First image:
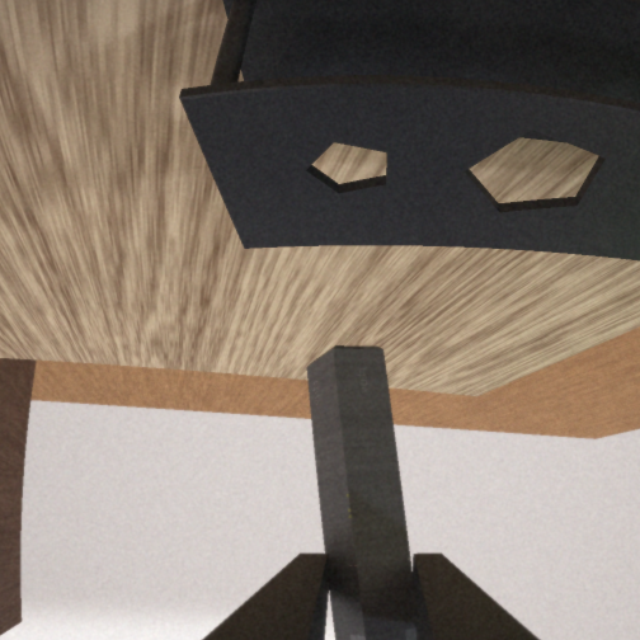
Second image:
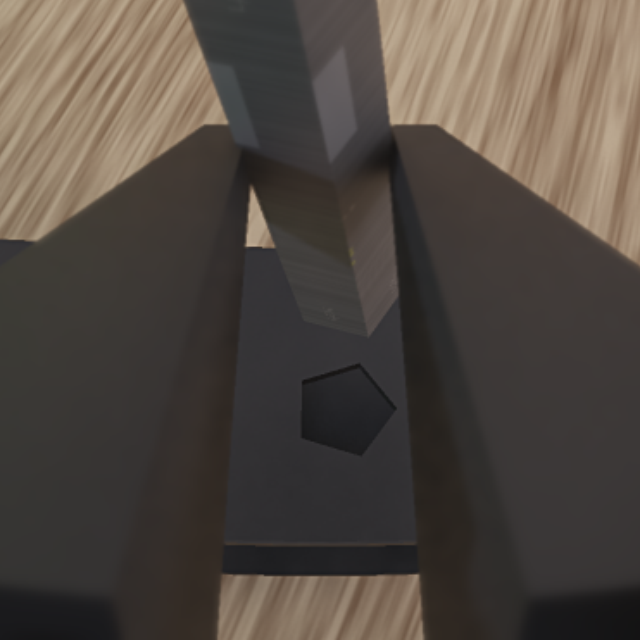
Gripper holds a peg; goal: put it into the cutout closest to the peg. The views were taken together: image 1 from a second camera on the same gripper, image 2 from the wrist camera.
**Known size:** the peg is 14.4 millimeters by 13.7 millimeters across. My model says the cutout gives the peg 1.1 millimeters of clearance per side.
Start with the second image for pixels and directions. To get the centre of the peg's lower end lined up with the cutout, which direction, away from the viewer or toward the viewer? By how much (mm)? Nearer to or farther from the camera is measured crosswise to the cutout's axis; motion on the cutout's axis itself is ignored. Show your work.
The second image: leading end at (350, 290), cutout at (344, 409)
The first image: leading end at (348, 357), cutout at (350, 169)
Let g be the gap along the axis, d the offset away from the second image's camera, and s the offset to the right in the second image
s ≈ -0.4 mm
In the second image it looks 16.1 mm out along the axis: 0.3 g + 0.95 d = 16.1
In the first image it looks 32.9 mm out along the axis: 0.79 g + 0.62 d - 0.02 s = 32.9
Solving: g = 37.7 mm, d = 5.1 mm
Answer: 5.1 mm toward

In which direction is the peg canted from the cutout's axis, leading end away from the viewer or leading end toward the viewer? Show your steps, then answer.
Leading end at (350, 290)
50 mm back along its center line: (299, 79)
If it were straight, that would be at (364, 54)
The difference has a component of 26.8 px toward the viewer
At about 8.73 px/mm, that's 26.8 / 8.73 = 3.1 mm
Its back end leans asin(3.1 / 50) = 4° that way, so its leading end points away from the viewer
Answer: Away

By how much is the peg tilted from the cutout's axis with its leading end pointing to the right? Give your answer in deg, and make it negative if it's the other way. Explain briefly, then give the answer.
Leading end at (350, 290)
50 mm back along its center line: (299, 79)
If it were straight, that would be at (364, 54)
The difference has a component of 62.9 px to the left
At about 11.18 px/mm, that's 62.9 / 11.18 = 5.6 mm
Its back end leans asin(5.6 / 50) = 6° that way, so its leading end points to the right
Answer: 6

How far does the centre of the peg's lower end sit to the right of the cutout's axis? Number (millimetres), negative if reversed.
-0.4
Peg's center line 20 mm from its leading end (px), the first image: (360, 467)
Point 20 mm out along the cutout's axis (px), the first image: (348, 254)
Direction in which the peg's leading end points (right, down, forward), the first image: [-0.12, -0.97, 0.23]
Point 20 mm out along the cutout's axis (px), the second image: (347, 369)
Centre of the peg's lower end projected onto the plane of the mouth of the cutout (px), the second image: (344, 383)
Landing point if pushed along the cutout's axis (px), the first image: (351, 183)

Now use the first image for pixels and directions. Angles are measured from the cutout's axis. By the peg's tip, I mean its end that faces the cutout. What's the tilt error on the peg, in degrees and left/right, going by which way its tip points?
7° left

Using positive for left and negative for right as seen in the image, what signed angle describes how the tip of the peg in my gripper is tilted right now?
7°

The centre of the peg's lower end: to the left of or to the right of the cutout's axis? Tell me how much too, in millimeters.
0.2 mm right
